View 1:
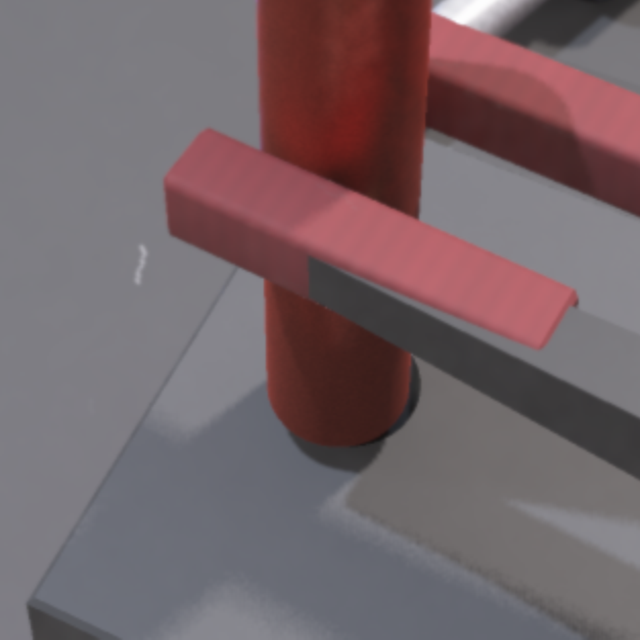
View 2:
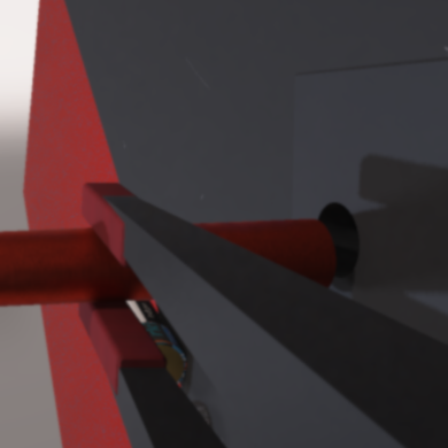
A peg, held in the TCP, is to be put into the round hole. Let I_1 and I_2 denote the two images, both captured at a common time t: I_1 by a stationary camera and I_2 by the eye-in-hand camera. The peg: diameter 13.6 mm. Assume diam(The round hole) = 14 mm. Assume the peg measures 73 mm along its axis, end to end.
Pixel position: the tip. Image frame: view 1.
(338, 383)
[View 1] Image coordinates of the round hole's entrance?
(349, 383)
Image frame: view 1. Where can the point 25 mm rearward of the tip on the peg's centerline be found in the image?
(340, 230)
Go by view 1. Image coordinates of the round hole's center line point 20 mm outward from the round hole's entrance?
(353, 265)
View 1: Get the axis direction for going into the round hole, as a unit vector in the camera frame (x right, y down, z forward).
[-0.02, 0.70, 0.72]
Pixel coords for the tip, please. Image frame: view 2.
(314, 255)
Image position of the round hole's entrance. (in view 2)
(336, 239)
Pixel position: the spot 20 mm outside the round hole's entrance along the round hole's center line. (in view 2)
(229, 243)
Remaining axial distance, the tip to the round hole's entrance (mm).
4 mm
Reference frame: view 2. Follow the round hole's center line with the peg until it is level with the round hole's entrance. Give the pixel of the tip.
(336, 254)
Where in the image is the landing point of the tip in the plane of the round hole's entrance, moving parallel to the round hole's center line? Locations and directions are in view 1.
(337, 405)
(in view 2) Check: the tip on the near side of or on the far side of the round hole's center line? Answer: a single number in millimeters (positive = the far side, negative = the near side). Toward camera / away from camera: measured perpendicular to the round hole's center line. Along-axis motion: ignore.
1
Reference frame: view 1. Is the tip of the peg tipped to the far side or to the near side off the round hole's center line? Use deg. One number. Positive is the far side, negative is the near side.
0
